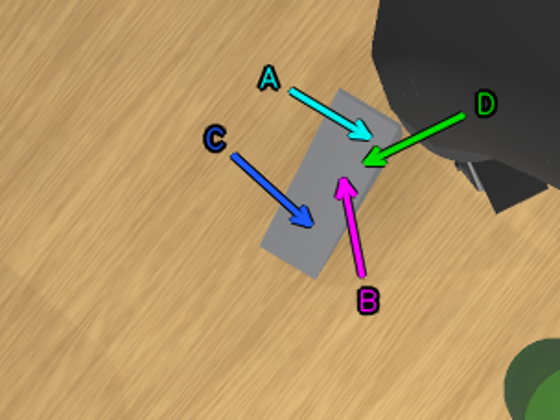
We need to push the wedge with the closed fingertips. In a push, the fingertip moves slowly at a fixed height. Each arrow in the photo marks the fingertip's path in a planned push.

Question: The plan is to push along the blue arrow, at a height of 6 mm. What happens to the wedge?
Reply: It slides, and turns counterclockwise by about 35° (seen from above).
